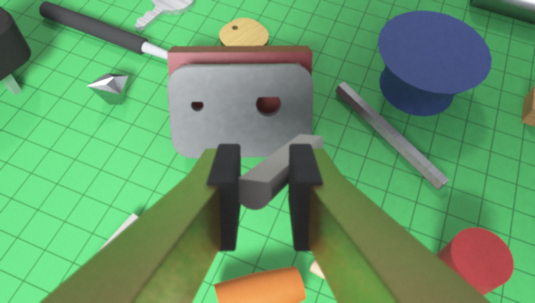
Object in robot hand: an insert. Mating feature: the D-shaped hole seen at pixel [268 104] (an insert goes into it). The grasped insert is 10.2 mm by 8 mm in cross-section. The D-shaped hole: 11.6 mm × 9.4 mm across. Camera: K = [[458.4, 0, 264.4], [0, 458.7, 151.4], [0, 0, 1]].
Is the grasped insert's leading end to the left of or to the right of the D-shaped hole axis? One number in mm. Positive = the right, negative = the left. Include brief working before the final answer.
Tip at x=310, y=142, D-shaped hole at x=268, y=104
Gap along the axis ≈ 43.0 mm
Pushed straight in, it lands at x=297, y=108
Its miss has a component of 26.6 px to the right
Scale that way ≈ 2.18 px/mm
Offset = 26.6 / 2.18 = 12.2 mm
Final answer: 12.2
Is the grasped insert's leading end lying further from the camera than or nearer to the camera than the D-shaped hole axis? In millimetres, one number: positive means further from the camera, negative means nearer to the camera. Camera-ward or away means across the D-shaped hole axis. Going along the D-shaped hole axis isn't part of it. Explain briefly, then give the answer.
Tip at x=310, y=142, D-shaped hole at x=268, y=104
Gap along the axis ≈ 43.0 mm
Pushed straight in, it lands at x=297, y=108
Its miss has a component of 11.6 px further from the camera
Scale that way ≈ 2.08 px/mm
Offset = 11.6 / 2.08 = 5.6 mm
Final answer: 5.6
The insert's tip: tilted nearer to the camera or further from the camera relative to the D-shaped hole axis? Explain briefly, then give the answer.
Tip at x=310, y=142
50 mm back along its center line: x=266, y=179
If it were straight, that would be at x=335, y=209
The difference has a component of 39.9 px nearer to the camera
At about 3.2 px/mm, that's 39.9 / 3.2 = 12.5 mm
Its rear end leans asin(12.5 / 50) = 14° that way, so its tip points further from the camera
Final answer: Further
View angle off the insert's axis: 18 degrees
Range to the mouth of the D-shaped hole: 21.1 cm
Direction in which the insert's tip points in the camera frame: [0.33, -0.22, 0.92]
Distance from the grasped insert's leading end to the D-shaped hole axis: 13.4 mm
